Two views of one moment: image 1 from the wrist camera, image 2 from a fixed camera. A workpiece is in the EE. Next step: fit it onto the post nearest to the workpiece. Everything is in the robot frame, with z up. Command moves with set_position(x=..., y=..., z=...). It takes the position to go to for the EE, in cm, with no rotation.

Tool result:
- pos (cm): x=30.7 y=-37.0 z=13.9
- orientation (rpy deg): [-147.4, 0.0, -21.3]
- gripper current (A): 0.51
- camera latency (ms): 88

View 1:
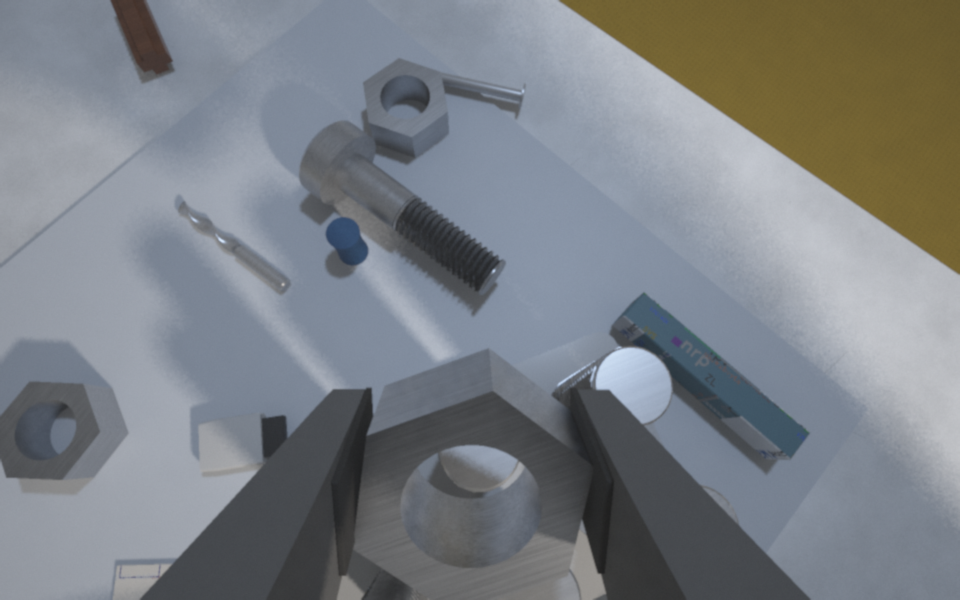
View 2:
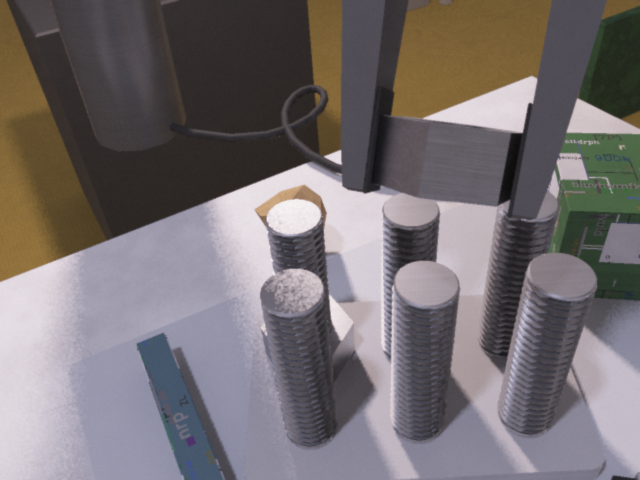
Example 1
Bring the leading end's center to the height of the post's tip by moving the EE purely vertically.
set_position(x=30.7, y=-37.0, z=9.8)
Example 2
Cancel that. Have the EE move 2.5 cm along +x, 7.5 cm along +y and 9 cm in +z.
set_position(x=33.2, y=-29.5, z=22.9)
